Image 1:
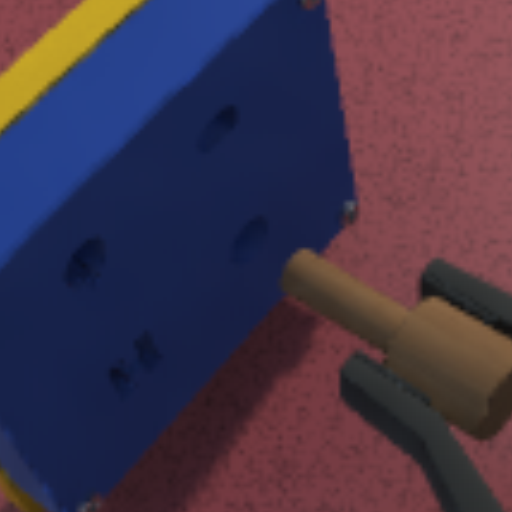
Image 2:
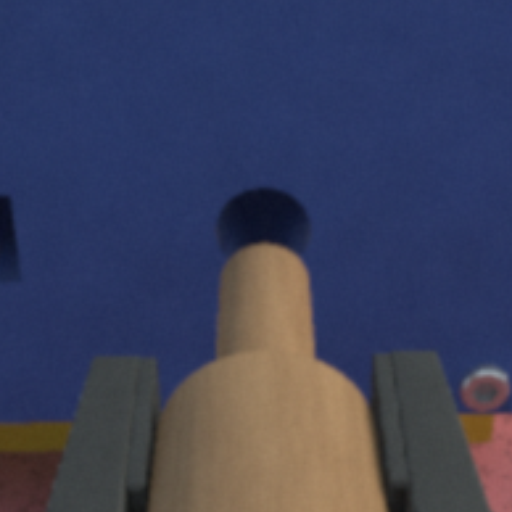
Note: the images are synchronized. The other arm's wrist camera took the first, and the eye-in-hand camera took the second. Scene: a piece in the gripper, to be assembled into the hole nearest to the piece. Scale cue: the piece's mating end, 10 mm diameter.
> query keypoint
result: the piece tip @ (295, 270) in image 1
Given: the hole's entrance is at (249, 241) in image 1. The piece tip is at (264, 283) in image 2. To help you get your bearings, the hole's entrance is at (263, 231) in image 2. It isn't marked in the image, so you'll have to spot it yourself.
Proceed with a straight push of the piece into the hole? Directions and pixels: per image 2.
Yes. It's lined up and straight, so push it straight in.
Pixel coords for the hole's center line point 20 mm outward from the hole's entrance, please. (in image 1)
(324, 286)
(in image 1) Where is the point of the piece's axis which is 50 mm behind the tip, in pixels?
(497, 391)
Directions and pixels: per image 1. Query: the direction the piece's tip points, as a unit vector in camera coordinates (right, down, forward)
[-0.83, -0.45, 0.34]
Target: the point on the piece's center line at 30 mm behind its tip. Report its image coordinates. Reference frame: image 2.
(266, 443)
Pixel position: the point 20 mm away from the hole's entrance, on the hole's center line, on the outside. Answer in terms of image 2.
(265, 314)
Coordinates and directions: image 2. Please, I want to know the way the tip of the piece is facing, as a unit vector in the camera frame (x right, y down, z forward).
[0.01, -0.62, 0.79]
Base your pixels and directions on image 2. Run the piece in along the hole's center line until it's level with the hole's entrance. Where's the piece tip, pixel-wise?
(263, 234)
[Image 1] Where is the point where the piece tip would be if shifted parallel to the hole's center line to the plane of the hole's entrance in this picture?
(249, 242)
